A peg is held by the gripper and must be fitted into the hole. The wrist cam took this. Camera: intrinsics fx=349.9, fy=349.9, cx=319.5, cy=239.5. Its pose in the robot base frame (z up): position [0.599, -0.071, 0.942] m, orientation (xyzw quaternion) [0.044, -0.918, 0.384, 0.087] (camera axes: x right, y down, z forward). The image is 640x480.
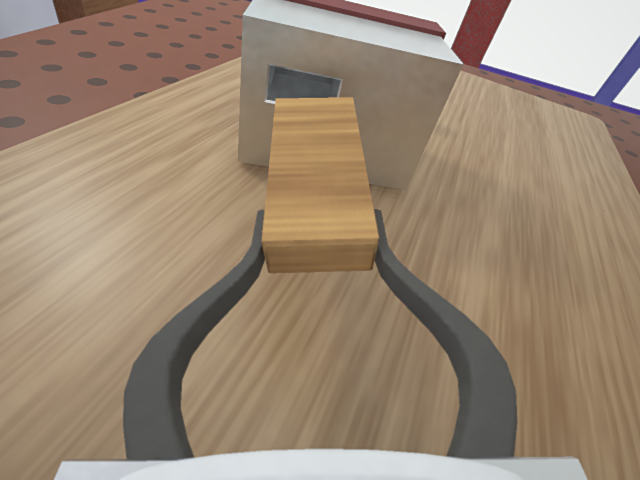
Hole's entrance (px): (302, 90)
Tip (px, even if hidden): (314, 113)
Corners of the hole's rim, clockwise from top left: (269, 66), (340, 80), (333, 113), (266, 100)
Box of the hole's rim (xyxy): [266, 66, 340, 113]
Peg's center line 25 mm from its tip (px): (315, 145)
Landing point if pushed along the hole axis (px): (315, 94)
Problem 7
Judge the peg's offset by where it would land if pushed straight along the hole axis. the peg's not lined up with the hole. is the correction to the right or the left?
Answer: to the left
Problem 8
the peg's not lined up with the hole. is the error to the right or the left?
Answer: to the right
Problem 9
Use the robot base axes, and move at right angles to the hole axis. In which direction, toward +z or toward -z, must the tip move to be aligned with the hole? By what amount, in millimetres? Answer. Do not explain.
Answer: 0.3 mm +z
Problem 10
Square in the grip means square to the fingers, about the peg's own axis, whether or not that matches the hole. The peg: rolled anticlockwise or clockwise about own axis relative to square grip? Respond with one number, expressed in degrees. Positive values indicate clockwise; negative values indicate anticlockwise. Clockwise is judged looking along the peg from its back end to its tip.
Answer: 0.0
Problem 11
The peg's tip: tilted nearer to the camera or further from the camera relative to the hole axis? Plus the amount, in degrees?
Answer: 5.1 degrees nearer
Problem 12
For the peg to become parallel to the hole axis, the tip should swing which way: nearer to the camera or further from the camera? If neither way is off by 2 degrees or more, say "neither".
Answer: Further
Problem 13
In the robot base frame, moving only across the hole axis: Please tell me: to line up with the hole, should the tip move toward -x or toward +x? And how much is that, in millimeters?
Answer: 6.5 mm +x
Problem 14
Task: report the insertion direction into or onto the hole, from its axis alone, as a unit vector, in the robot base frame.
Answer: [0.01, -1.00, 0.00]
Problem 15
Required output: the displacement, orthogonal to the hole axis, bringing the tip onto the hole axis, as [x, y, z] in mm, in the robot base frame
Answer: [6.5, 0.0, 0.3]
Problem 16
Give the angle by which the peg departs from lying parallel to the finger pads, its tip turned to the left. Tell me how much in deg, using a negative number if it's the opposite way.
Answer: 1.6
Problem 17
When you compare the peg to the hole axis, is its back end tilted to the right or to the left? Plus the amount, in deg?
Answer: 2.8 degrees right
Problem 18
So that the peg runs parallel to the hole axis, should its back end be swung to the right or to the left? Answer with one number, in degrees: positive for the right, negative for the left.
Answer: -2.8
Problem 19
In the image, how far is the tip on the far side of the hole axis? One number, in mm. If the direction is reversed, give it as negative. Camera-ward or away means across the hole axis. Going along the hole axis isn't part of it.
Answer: 0.9
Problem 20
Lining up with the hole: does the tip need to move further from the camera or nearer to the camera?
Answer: Nearer
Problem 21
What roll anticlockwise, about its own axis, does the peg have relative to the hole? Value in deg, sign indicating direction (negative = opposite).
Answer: 11.2
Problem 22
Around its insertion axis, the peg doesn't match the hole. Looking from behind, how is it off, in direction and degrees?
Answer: Counter-clockwise by 11.2°
